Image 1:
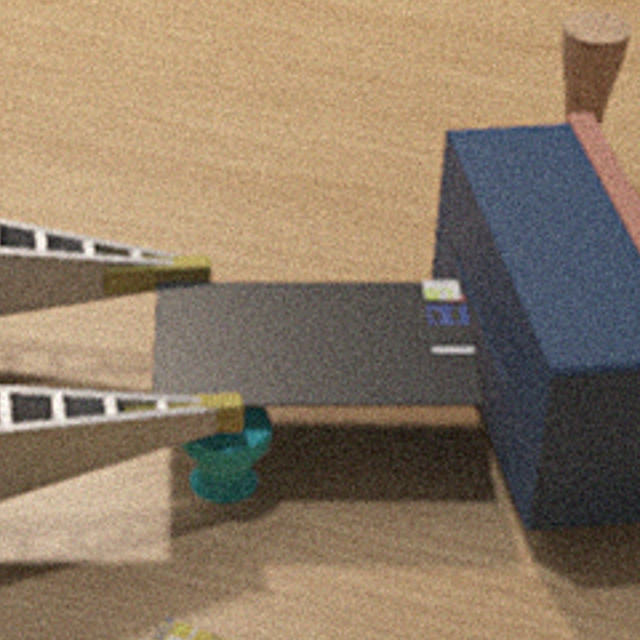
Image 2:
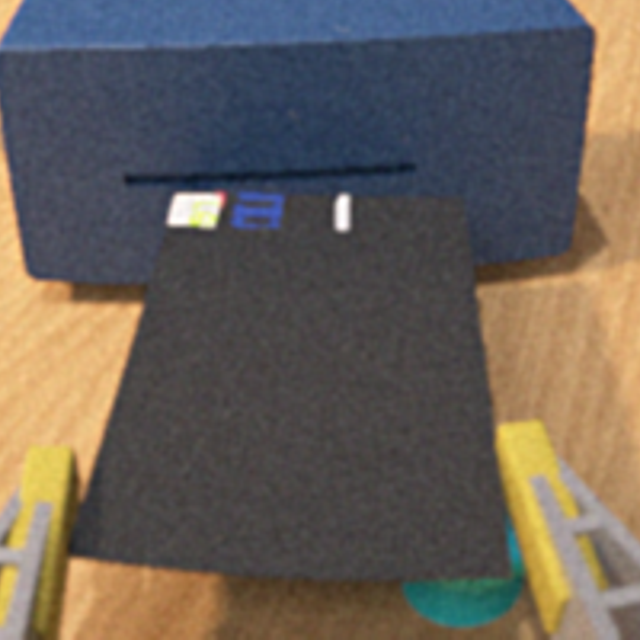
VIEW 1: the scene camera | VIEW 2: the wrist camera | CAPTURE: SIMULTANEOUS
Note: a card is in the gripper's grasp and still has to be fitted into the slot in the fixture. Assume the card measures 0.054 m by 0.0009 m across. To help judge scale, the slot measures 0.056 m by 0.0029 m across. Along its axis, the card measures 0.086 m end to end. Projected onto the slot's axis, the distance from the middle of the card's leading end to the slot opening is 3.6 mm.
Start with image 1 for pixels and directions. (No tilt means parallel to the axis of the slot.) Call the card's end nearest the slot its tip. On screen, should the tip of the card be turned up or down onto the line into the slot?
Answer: up

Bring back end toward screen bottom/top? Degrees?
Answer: Toward screen bottom, 4°

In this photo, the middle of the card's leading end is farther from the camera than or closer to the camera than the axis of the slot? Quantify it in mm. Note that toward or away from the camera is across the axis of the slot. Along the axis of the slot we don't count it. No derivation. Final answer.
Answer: 5 mm closer

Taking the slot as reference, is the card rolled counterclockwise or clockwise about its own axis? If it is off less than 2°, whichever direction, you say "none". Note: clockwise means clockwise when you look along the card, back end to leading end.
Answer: none

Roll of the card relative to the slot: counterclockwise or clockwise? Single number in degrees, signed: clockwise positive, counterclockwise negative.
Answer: 0

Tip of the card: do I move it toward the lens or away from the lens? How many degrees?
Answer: Away from the lens, 6°

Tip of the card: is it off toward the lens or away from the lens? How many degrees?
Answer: Toward the lens, 6°
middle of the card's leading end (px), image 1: (472, 340)
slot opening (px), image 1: (478, 311)
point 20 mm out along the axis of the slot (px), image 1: (406, 316)
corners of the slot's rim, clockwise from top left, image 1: (455, 249), (504, 371), (503, 379), (454, 257)
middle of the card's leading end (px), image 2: (319, 197)
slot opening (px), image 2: (270, 177)
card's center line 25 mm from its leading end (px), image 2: (312, 278)
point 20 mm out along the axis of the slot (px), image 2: (275, 237)
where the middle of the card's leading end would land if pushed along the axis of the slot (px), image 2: (317, 187)
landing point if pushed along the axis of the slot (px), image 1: (485, 340)
